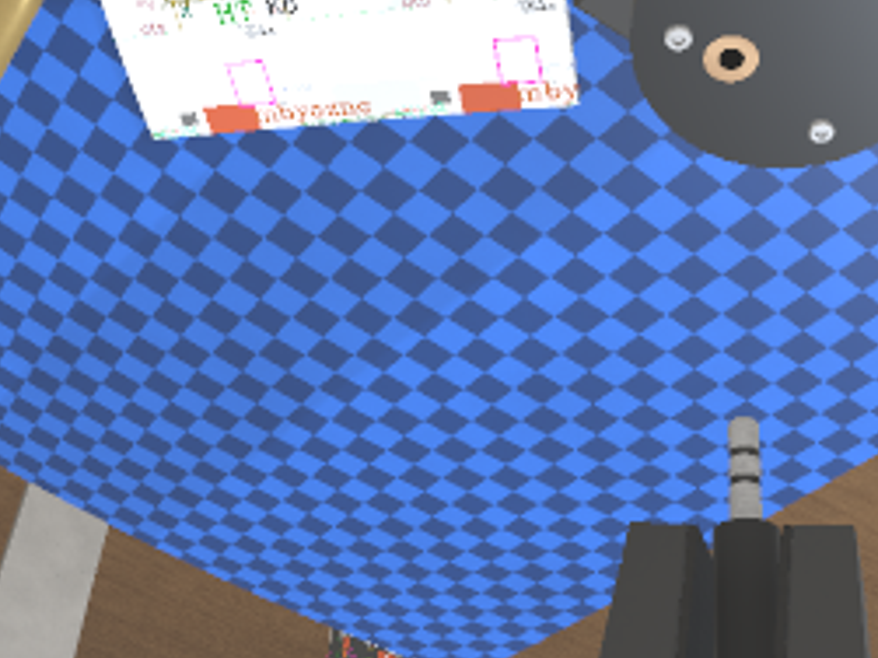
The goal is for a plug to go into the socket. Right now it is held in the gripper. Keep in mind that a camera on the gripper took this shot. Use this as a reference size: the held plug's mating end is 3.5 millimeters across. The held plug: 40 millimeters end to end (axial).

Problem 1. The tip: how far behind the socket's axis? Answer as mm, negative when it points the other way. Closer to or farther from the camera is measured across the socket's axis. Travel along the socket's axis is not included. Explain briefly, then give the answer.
Tip at (743, 421), socket at (731, 59)
Gap along the axis ≈ 70.8 mm
Pushed straight in, it lands at (718, 65)
Its miss has a component of 5.2 px away from the viewer
Scale that way ≈ 5.18 px/mm
Offset = 5.2 / 5.18 = 1.0 mm
Answer: 1.0
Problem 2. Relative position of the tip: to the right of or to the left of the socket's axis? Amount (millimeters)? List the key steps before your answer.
Tip at (743, 421), socket at (731, 59)
Gap along the axis ≈ 70.8 mm
Pushed straight in, it lands at (718, 65)
Its miss has a component of 12.7 px to the left
Scale that way ≈ 6.26 px/mm
Offset = 12.7 / 6.26 = 2.0 mm
Answer: left, 2.0 mm
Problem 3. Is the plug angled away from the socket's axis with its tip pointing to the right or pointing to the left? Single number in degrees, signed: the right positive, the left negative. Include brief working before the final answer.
Tip at (743, 421)
20 mm back along its center line: (747, 584)
If it were straight, that would be at (757, 574)
The difference has a component of 10.9 px to the left
At about 9.69 px/mm, that's 10.9 / 9.69 = 1.1 mm
Its rear end leans asin(1.1 / 20) = 3° that way, so its tip points to the right
Answer: 3
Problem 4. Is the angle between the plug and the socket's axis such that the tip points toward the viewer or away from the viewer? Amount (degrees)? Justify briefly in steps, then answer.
If it were straight, the plug would be seen about 53° from end-on
It's seen about 58° from end-on
Its rear end leans 58 - 53 = 5° away from the viewer, so its tip points toward the viewer
Answer: toward, 5°
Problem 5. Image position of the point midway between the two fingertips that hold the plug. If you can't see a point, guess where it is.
(753, 564)
